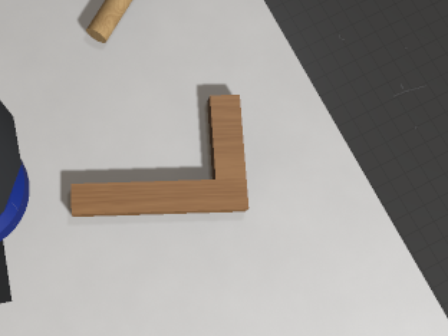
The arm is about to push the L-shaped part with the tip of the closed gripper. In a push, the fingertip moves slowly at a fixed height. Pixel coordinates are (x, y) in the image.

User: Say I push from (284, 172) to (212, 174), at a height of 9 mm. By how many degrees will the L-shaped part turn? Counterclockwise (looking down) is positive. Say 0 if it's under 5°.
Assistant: 0
